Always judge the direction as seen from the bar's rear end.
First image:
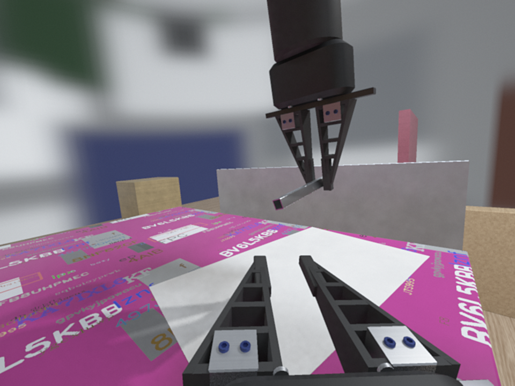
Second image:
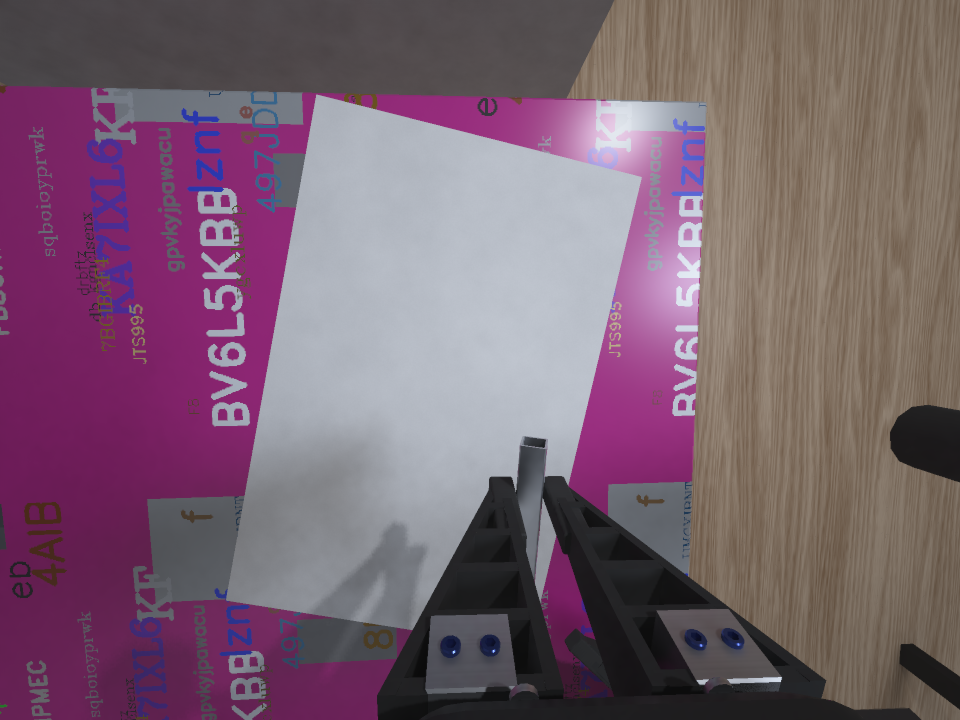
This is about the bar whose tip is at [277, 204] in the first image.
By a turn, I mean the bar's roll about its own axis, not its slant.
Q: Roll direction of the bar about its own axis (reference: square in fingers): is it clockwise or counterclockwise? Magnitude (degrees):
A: Clockwise, 16°
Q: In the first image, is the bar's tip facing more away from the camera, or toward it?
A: Toward
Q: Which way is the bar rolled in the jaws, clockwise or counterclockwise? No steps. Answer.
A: Clockwise
